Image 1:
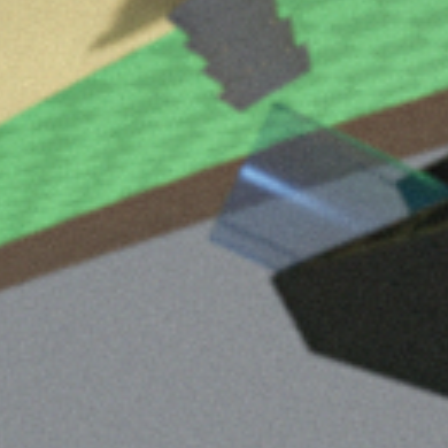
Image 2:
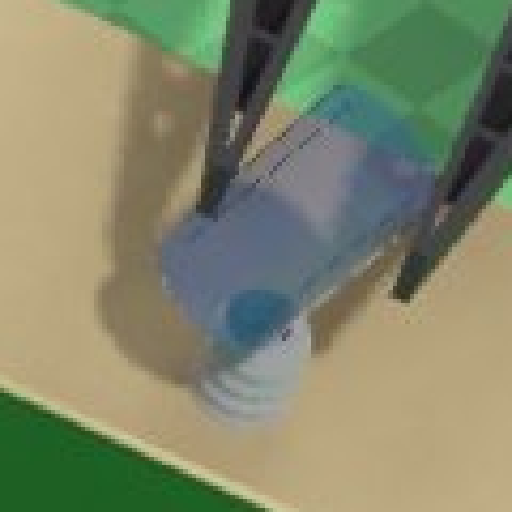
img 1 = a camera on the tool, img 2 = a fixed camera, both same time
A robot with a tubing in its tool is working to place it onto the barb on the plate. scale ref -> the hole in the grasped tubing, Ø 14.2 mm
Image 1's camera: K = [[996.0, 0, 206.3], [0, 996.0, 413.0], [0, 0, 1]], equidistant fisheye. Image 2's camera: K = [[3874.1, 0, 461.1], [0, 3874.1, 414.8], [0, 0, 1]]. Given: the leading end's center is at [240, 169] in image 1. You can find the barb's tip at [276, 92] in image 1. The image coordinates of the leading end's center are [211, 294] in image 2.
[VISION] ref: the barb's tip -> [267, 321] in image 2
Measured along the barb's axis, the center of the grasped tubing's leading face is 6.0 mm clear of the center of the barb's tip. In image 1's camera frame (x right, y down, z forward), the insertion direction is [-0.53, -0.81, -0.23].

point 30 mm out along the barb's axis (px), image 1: [397, 292]
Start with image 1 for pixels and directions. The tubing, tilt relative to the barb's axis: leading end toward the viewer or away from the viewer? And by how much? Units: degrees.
away, 2°
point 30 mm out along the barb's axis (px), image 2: [326, 178]
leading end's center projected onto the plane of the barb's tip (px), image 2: [200, 322]
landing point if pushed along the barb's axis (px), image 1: [215, 129]
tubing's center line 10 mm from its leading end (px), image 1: [312, 204]
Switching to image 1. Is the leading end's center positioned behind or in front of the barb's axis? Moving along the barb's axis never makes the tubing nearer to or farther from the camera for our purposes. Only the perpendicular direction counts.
in front
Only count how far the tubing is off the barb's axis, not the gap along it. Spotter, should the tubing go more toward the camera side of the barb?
No
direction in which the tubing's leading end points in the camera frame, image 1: [-0.90, -0.42, -0.07]
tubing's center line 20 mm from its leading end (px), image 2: [320, 202]
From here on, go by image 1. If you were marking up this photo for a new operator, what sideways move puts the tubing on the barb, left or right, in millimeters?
Right, 8.9 mm
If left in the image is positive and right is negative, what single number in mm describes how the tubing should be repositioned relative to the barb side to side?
-8.9 mm
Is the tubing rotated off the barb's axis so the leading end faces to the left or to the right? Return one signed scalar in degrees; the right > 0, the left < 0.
-33
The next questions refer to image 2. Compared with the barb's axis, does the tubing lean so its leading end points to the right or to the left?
left
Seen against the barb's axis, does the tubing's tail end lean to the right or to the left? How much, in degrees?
right, 25°
